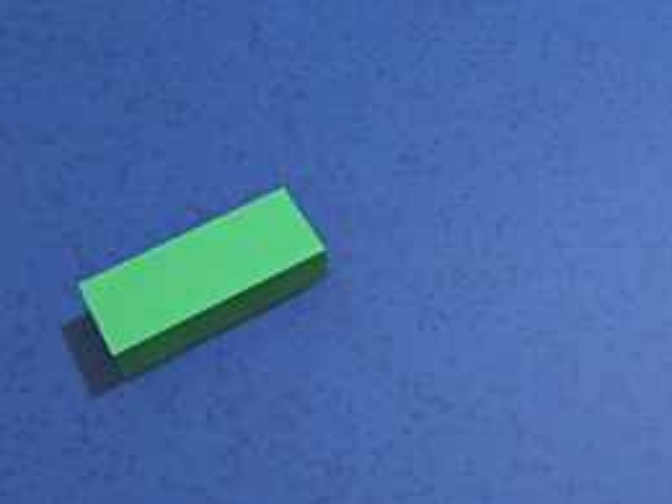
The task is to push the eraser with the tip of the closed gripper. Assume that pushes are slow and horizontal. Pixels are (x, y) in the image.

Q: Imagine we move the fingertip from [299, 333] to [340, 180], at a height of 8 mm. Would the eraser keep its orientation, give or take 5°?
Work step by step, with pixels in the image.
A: In the image, it goes mostly up.
The center of mass is at [207, 279].
The push's line passes right of the center of mass.
Pushing up, right of the center of mass, turns it counterclockwise.
Answer: No.
